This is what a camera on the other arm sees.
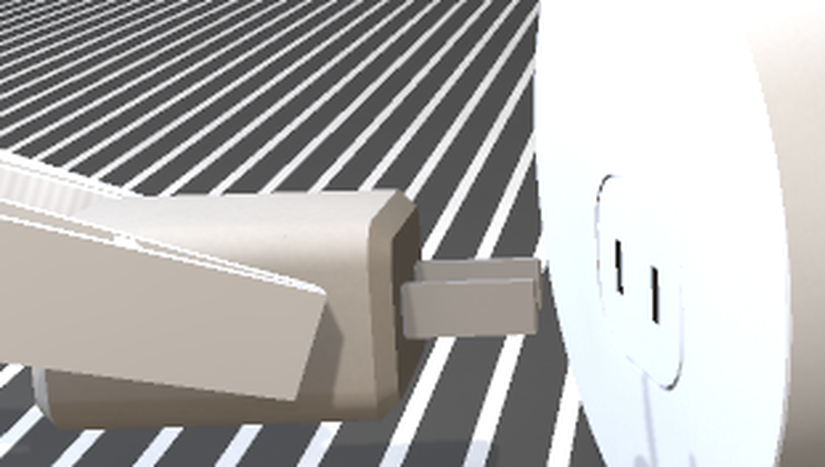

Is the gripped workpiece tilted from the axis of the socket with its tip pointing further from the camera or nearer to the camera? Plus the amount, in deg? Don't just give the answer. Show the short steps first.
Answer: If it were straight, the gripped workpiece would be seen about 75° from end-on
It's seen about 93° from end-on
Its rear end leans 93 - 75 = 18° further from the camera, so its tip points nearer to the camera
=> 18 degrees nearer

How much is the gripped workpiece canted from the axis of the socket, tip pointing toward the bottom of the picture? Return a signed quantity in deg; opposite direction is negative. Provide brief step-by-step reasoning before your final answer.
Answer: Tip at (540, 294)
20 mm back along its center line: (372, 299)
If it were straight, that would be at (374, 318)
The difference has a component of 19.8 px toward the top of the picture
At about 8.51 px/mm, that's 19.8 / 8.51 = 2.3 mm
Its rear end leans asin(2.3 / 20) = 7° that way, so its tip points toward the bottom of the picture
=> 7

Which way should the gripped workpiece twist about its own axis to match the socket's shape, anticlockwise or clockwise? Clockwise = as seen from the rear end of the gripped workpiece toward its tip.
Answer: Clockwise

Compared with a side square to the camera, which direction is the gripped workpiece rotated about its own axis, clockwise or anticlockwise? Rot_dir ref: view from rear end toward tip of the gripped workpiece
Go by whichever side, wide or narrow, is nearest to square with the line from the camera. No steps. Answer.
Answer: Clockwise
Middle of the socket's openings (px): (636, 280)
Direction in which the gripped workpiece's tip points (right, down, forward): [1.00, -0.03, 0.04]
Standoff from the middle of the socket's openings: 12.4 mm
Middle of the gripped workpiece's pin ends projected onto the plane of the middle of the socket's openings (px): (636, 280)
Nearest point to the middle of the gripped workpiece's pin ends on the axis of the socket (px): (540, 295)
